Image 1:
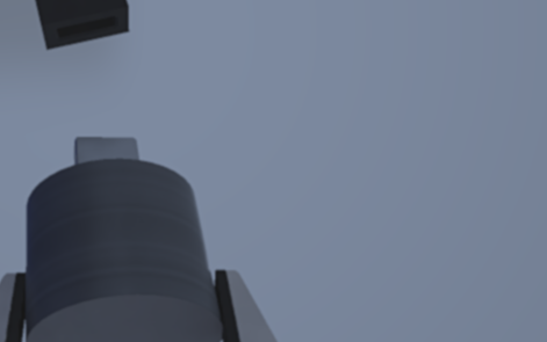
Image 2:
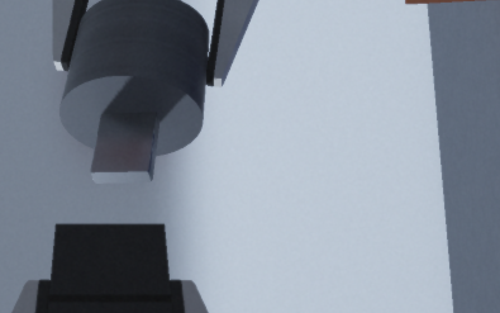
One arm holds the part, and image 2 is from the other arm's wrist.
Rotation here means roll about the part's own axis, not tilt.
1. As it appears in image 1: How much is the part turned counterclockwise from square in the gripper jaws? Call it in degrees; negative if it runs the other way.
-8

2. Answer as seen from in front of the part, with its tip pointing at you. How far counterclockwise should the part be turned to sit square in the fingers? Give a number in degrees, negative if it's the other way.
-8

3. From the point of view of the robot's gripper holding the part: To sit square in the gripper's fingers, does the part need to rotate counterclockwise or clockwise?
Counterclockwise
